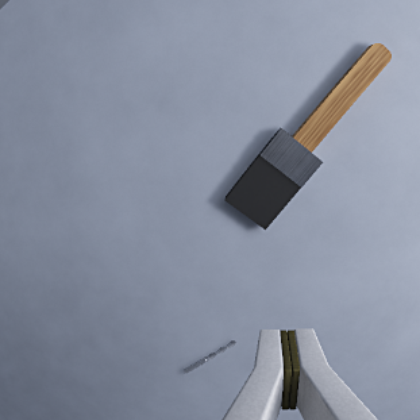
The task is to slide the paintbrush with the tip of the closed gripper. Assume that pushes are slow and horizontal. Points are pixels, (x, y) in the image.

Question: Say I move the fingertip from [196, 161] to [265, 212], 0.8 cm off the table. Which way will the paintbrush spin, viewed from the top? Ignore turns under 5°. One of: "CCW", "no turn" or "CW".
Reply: CCW
